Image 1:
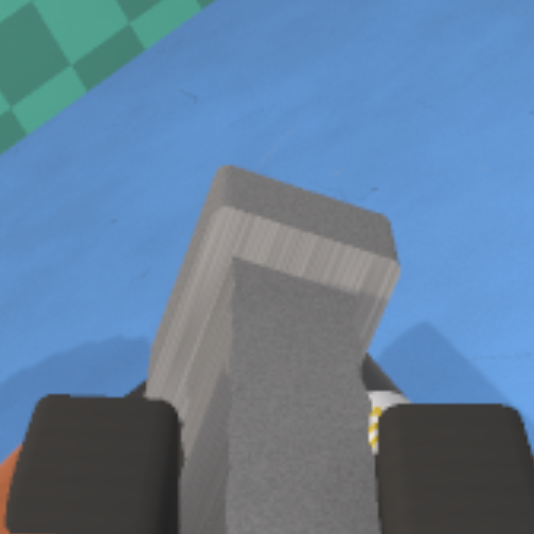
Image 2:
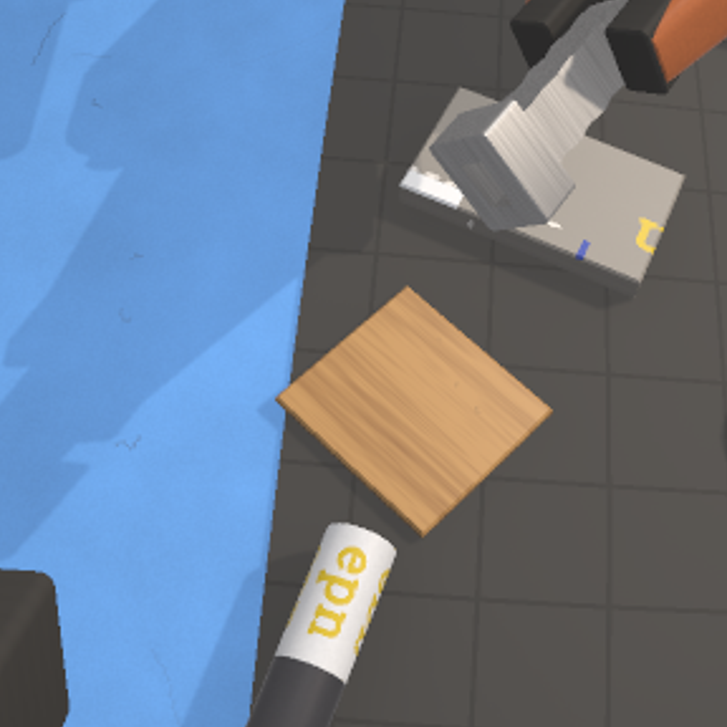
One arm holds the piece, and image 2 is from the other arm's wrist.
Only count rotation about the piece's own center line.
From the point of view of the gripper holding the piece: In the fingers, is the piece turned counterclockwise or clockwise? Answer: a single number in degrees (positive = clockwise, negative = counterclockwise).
19
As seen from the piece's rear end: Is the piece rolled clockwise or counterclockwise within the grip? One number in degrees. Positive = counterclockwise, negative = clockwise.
-19
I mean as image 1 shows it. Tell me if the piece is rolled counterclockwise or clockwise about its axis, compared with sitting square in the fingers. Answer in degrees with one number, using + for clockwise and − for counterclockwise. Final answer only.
19
